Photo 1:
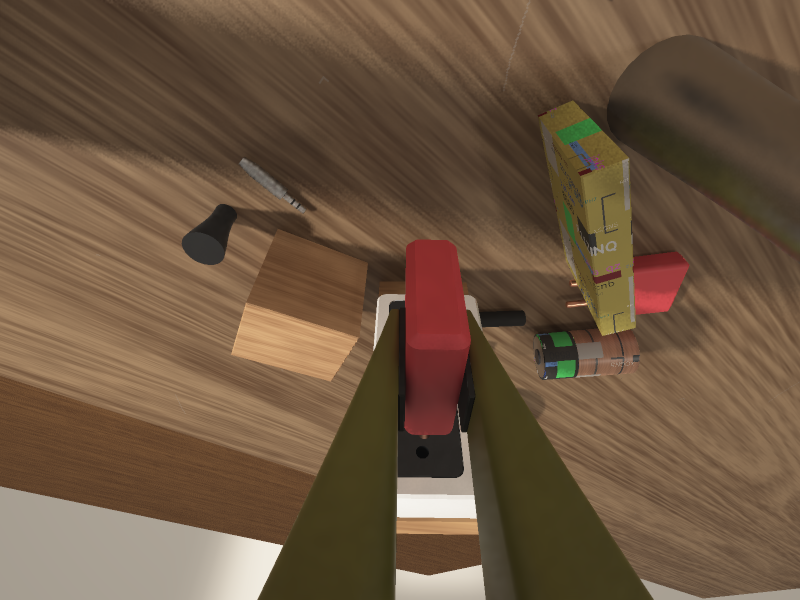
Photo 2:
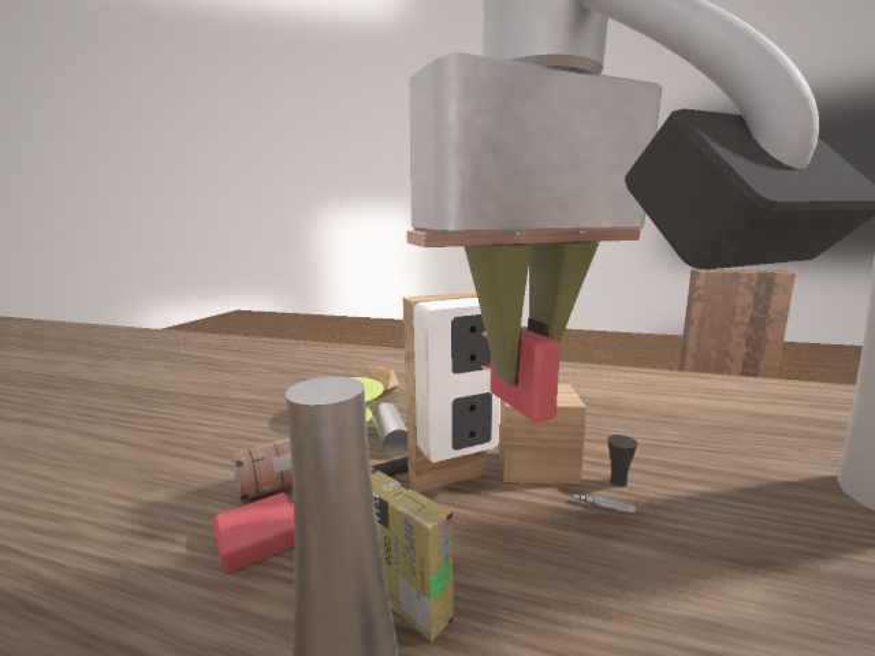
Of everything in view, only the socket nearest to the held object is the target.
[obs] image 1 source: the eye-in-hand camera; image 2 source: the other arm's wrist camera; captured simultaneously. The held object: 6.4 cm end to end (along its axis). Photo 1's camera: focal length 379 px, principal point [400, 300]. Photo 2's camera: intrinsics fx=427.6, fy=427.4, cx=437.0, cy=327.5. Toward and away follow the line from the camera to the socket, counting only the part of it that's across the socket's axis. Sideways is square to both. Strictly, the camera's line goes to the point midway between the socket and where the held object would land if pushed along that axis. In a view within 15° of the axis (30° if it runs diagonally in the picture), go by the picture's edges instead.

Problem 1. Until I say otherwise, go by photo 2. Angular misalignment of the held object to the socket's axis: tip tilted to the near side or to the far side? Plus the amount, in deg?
0°
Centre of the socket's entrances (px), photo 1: [421, 428]
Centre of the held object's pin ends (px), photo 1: [423, 409]
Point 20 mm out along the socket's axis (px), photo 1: [424, 402]
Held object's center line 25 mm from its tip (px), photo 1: [426, 370]
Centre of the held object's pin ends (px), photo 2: [483, 349]
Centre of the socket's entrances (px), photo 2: [472, 343]
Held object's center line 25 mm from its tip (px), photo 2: [505, 361]
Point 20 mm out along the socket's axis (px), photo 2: [488, 351]
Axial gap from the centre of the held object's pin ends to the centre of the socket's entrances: 14 mm
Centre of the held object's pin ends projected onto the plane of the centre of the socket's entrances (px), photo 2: [472, 344]
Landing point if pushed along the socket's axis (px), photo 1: [421, 427]
